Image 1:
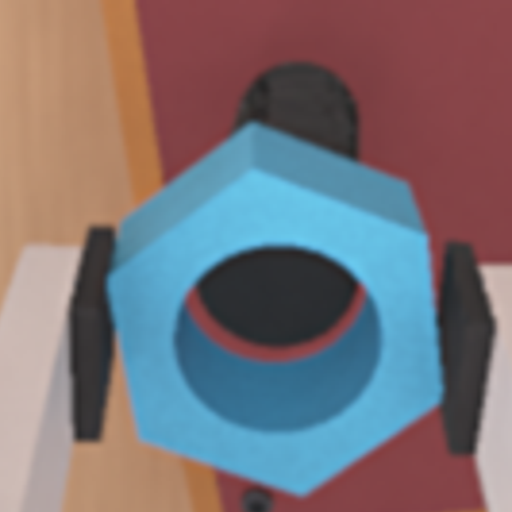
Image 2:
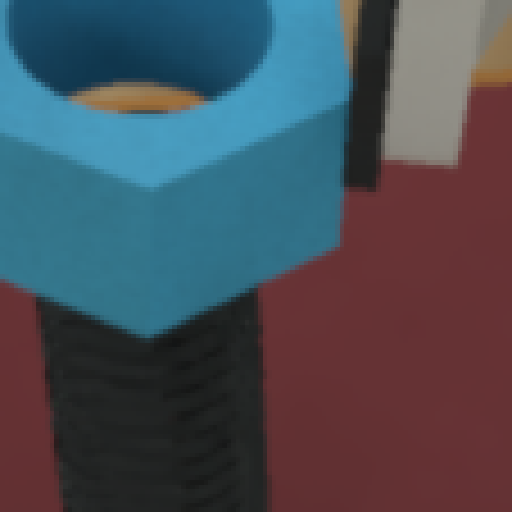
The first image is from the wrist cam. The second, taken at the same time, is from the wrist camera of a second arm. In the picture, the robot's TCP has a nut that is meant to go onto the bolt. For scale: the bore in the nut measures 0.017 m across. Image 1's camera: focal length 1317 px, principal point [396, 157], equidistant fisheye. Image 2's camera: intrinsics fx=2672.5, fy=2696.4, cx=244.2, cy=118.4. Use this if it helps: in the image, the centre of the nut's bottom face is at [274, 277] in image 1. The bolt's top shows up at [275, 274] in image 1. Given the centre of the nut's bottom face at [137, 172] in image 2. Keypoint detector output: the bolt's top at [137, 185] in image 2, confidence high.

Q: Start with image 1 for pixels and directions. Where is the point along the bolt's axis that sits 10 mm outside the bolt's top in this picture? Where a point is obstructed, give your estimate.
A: [268, 319]
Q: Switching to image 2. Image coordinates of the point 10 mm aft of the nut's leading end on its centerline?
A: [139, 62]
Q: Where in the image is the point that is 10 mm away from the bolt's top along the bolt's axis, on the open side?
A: [128, 76]
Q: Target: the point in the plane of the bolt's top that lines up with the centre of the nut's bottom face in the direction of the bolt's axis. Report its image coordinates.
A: [138, 184]
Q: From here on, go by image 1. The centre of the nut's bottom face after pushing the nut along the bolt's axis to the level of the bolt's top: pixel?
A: [275, 273]
